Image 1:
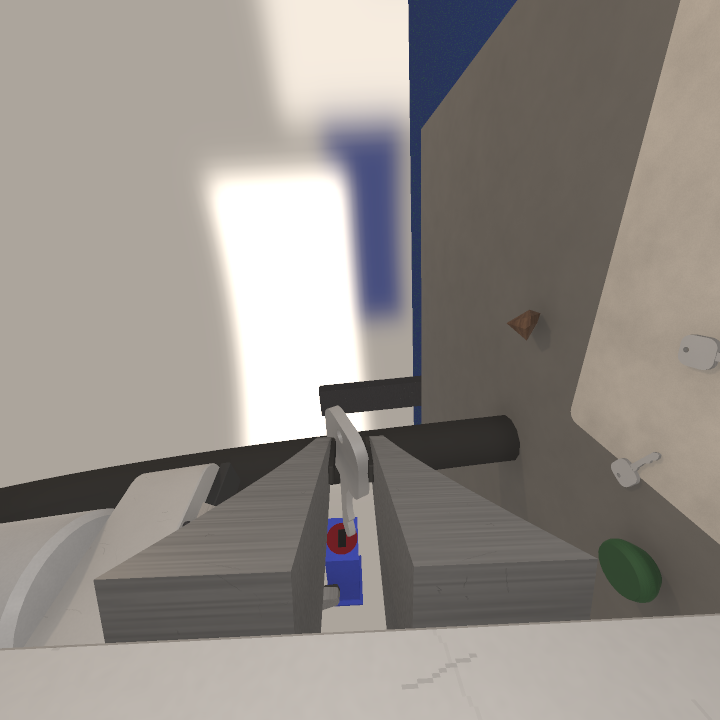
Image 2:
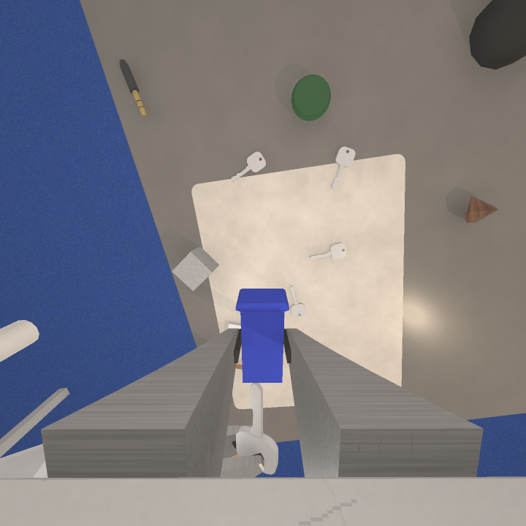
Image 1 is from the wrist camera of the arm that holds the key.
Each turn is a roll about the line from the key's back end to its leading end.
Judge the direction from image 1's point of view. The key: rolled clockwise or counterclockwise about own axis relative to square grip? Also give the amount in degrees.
Counterclockwise, 25°
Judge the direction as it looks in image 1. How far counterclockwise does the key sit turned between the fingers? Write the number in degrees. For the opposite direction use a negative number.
25
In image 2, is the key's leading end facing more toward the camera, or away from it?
Toward
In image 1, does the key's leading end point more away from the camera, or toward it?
Away
